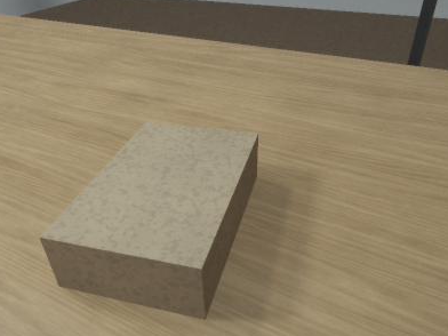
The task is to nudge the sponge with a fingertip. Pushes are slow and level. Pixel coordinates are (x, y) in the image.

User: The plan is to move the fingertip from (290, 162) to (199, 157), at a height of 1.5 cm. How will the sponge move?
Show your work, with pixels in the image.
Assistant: In the image, it goes mostly left.
The center of mass is at (169, 201).
The push's line passes above the center of mass.
Pushing left, above the center of mass, turns it counterclockwise.
Answer: It slides, and turns counterclockwise by about 30° (seen from above).
